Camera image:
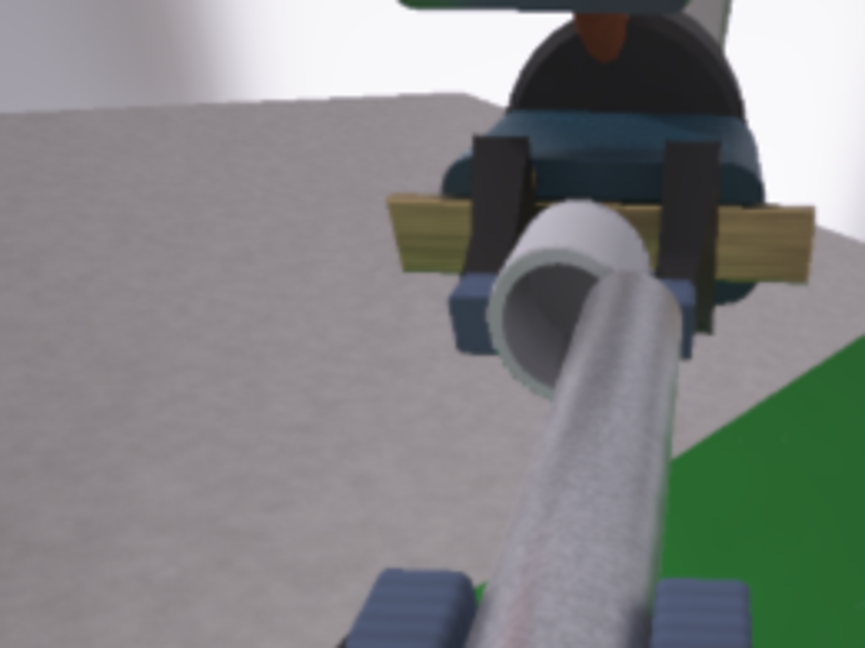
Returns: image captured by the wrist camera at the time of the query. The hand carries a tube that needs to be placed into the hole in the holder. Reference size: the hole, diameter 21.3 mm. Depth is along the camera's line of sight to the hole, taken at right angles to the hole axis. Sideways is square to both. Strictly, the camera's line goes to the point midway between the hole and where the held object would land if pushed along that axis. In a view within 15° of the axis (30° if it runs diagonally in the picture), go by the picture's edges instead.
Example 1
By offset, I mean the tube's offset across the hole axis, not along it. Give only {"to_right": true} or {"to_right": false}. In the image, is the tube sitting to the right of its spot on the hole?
{"to_right": true}

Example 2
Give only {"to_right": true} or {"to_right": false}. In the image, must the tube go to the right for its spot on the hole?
{"to_right": false}

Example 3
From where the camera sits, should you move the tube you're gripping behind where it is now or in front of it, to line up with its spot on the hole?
Behind
